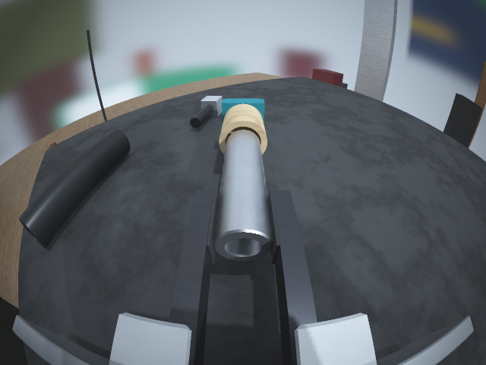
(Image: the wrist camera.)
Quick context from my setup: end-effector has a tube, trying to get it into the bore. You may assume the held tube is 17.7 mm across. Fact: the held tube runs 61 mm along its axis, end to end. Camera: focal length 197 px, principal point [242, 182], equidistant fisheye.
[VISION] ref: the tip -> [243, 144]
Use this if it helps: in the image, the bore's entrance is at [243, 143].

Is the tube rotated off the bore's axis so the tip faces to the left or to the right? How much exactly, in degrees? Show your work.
Tip at [243, 144]
50 mm back along its center line: [243, 220]
If it were straight, that would be at [243, 219]
The difference has a component of 0.0 px to the left
At about 3.04 px/mm, that's 0.0 / 3.04 = 0.0 mm
Its rear end leans asin(0.0 / 50) = 0° that way
Final answer: 0°
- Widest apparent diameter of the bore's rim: 36 px
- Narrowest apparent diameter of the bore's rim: 31 px
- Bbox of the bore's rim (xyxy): [225, 126, 261, 157]
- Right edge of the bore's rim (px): [261, 143]
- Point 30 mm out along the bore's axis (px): [243, 177]
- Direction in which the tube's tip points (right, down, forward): [0.00, -0.64, 0.77]
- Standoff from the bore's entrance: 2.0 mm
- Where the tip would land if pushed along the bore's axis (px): [243, 143]
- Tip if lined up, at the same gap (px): [243, 144]
